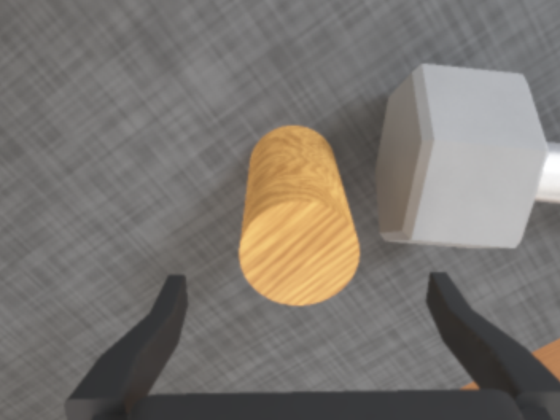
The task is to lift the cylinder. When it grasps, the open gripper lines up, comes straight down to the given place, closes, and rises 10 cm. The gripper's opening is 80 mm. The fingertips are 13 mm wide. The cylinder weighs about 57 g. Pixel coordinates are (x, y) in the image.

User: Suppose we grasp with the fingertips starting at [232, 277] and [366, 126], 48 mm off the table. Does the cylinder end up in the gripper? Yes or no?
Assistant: Yes
